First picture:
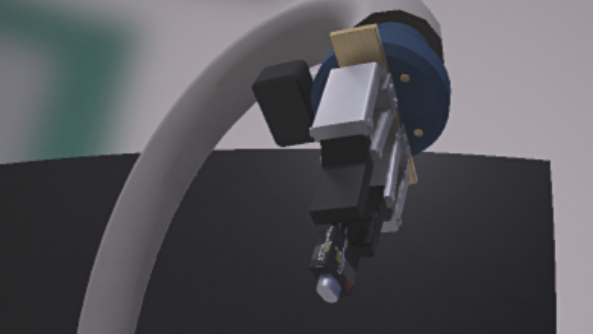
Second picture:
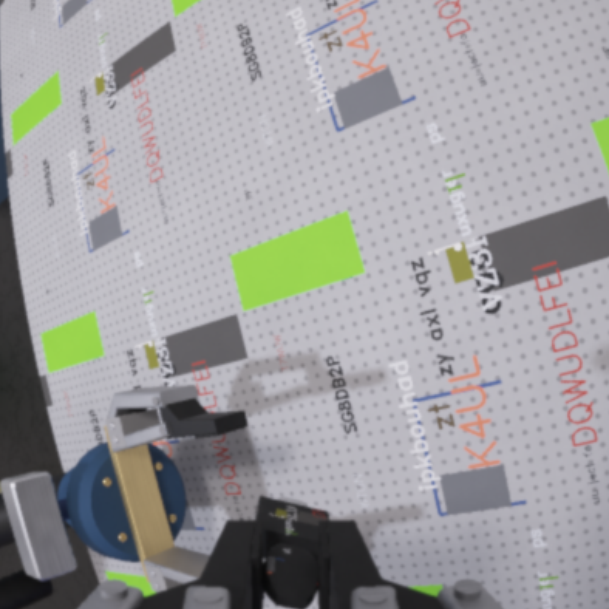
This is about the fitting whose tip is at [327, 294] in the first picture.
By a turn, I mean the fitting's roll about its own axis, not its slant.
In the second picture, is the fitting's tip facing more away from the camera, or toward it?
away

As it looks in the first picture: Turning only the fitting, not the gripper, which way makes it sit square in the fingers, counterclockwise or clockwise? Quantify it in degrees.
15° clockwise
